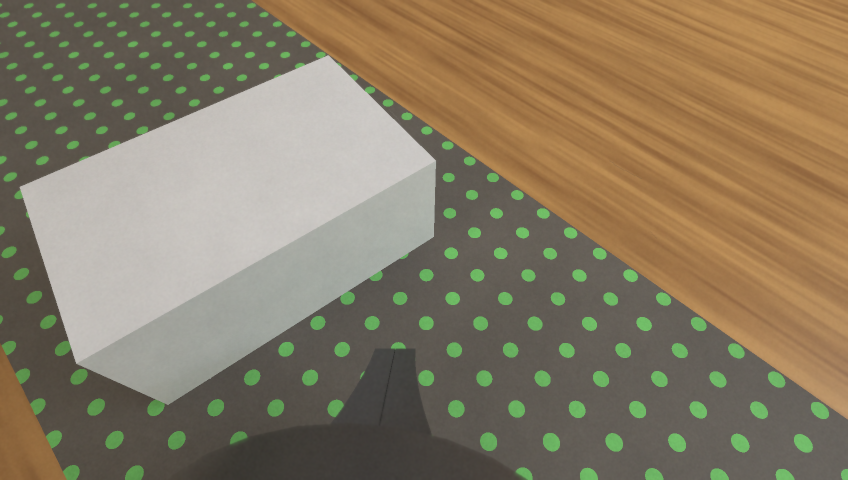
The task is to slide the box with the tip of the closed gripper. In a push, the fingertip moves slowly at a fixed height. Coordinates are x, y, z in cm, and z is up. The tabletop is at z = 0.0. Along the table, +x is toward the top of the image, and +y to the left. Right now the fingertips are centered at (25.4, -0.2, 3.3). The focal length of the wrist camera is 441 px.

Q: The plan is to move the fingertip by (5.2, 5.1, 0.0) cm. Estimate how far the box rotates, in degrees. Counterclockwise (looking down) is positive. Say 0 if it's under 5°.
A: 0
